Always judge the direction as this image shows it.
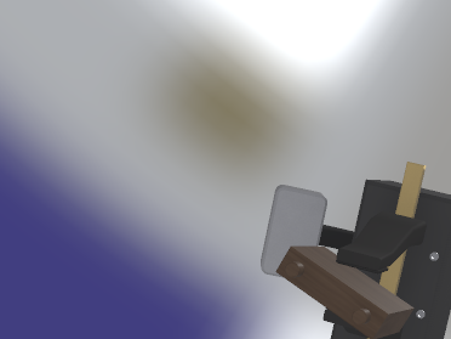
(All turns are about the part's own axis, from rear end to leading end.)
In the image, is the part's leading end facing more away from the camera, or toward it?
toward

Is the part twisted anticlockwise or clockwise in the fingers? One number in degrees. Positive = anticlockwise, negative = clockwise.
-18.7

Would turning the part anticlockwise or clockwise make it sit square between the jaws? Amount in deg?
18.7° anticlockwise
